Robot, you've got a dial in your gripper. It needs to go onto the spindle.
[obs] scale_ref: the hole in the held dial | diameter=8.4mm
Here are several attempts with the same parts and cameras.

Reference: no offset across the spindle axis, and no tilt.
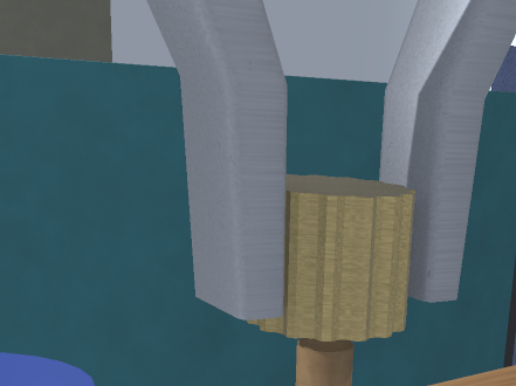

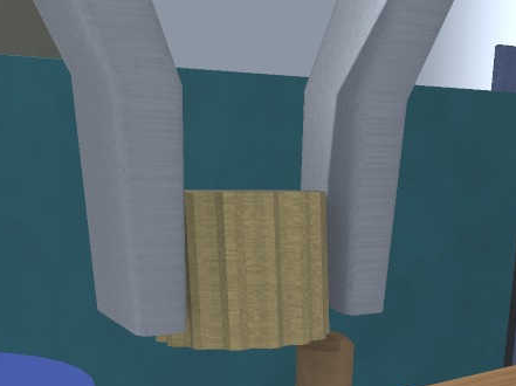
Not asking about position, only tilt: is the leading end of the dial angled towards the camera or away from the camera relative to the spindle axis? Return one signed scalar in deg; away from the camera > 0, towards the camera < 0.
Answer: -6
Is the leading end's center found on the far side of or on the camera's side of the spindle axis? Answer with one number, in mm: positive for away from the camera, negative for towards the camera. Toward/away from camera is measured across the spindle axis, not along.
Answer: -7.1
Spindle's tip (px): [325, 335]
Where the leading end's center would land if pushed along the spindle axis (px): [243, 346]

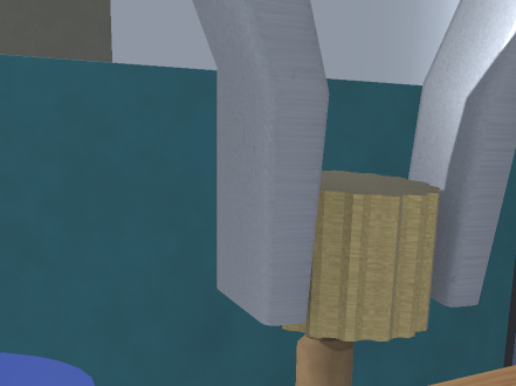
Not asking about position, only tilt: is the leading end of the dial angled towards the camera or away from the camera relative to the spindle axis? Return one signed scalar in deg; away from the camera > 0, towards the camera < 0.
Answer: 1
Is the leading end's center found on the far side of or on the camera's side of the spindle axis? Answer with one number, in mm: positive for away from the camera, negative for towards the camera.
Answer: -1.7
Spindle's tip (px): [325, 335]
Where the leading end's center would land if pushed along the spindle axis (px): [346, 340]

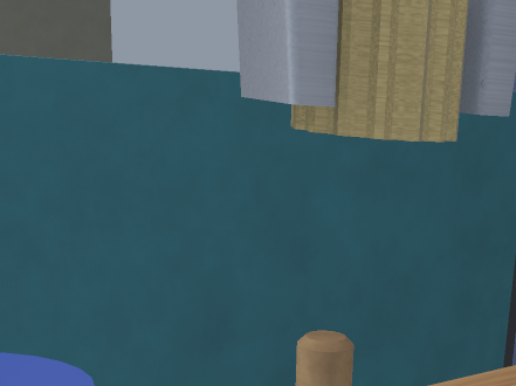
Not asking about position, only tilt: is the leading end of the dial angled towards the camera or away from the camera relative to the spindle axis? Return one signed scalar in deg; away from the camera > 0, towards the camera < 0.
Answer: 0
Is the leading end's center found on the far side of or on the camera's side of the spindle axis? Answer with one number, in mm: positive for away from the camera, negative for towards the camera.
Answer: 3.2
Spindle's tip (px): [325, 335]
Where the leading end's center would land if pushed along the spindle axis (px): [363, 332]

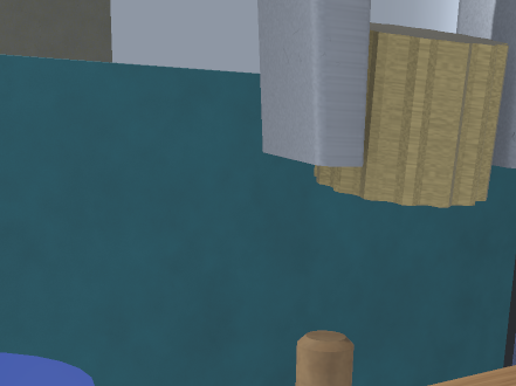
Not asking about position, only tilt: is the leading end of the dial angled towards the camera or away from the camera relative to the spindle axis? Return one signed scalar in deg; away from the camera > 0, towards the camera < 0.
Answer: 5
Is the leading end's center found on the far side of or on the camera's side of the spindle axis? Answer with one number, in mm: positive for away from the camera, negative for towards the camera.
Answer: -5.0
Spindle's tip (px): [325, 335]
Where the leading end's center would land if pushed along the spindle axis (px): [390, 349]

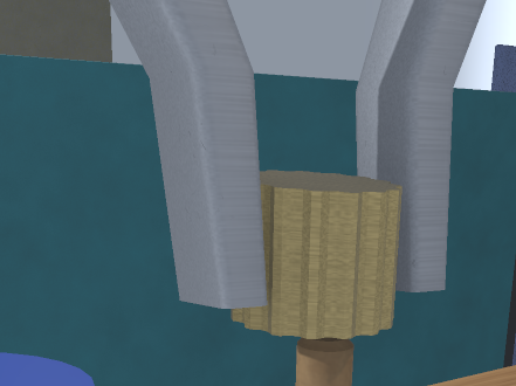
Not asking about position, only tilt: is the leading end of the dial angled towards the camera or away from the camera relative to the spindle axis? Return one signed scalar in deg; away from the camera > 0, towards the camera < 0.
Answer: 0
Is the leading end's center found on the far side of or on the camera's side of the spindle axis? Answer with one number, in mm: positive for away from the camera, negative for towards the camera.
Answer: -1.3
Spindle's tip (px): [325, 335]
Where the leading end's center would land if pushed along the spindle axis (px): [312, 337]

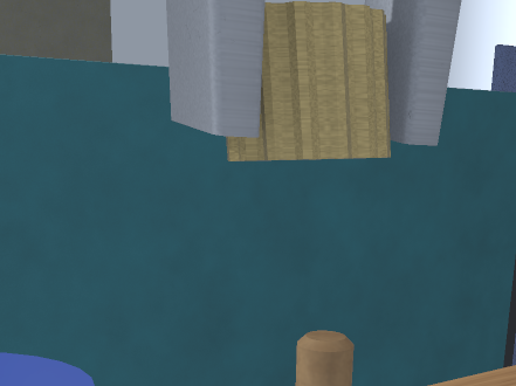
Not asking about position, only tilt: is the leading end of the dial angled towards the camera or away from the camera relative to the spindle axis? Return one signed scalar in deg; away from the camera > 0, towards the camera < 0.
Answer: -5
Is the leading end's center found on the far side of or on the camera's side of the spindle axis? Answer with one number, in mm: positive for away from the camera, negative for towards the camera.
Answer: 6.0
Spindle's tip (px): [325, 335]
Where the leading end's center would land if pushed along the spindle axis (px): [304, 324]

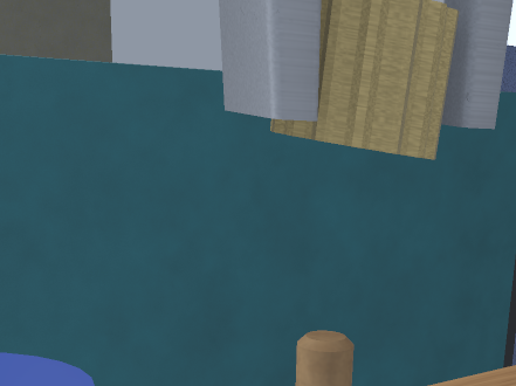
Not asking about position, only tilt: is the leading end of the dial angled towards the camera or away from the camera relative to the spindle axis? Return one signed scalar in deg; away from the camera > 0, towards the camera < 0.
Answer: -3
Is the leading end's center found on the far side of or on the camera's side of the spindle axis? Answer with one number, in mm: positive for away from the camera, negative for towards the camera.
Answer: 2.3
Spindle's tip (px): [325, 335]
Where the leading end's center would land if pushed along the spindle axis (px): [344, 332]
